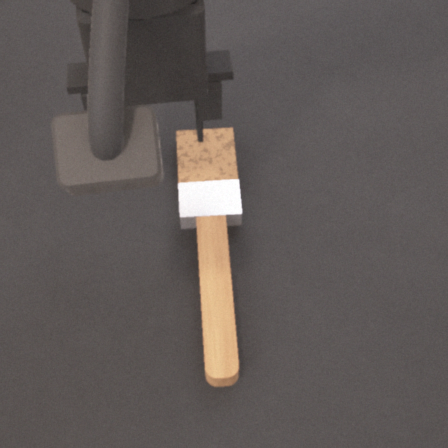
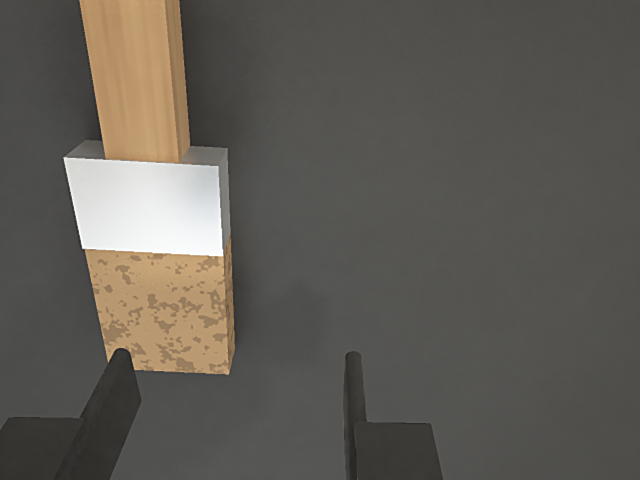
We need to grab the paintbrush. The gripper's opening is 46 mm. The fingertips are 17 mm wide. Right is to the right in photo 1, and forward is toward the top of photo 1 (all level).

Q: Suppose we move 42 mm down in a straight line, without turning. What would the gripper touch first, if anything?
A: The paintbrush
